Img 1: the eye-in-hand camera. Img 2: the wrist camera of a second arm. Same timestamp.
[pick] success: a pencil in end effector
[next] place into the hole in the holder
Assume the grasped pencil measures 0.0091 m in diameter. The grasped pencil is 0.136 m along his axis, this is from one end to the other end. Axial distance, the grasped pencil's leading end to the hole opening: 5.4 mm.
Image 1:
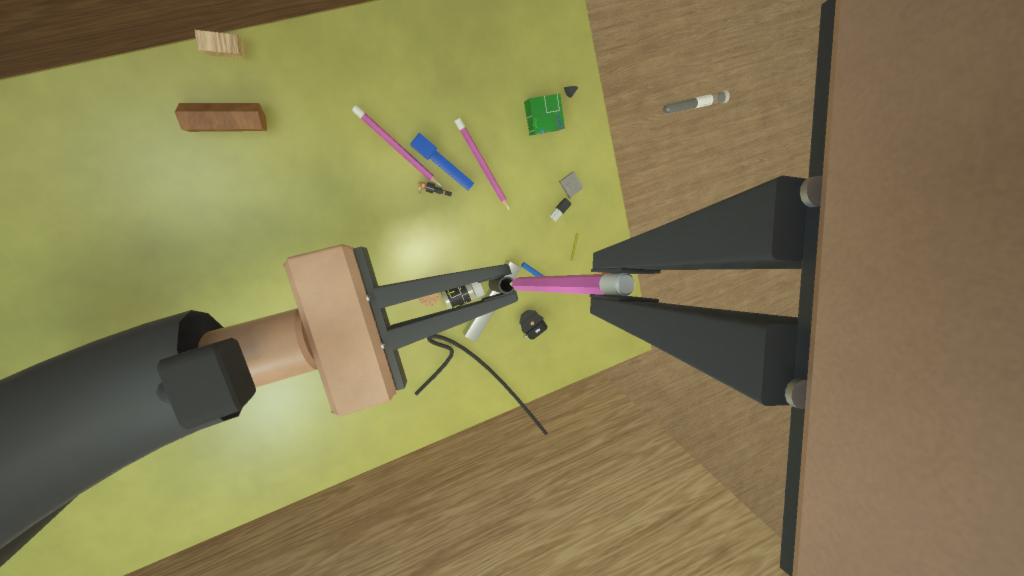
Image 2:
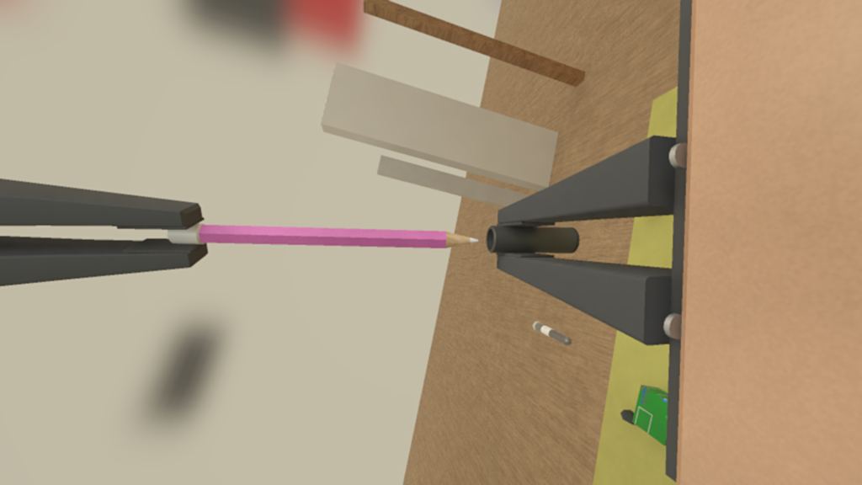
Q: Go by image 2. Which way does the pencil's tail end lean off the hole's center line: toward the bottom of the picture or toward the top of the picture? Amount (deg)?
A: up, 1°
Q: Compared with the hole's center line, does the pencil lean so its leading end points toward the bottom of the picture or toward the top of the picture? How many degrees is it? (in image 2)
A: down, 1°
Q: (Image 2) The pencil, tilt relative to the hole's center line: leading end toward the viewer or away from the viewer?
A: toward
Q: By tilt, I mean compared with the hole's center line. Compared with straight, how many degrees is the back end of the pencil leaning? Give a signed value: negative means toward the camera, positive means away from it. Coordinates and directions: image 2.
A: +7°
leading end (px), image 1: (510, 283)
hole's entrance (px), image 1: (506, 285)
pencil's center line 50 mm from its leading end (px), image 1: (538, 283)
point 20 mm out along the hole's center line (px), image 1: (513, 285)
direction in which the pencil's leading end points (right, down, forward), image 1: [-0.36, -0.03, 0.93]
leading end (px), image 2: (477, 240)
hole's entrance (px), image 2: (490, 239)
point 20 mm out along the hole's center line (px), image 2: (448, 238)
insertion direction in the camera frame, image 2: [0.98, 0.01, 0.18]
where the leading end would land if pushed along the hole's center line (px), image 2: (489, 240)
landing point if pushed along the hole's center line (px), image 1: (508, 283)
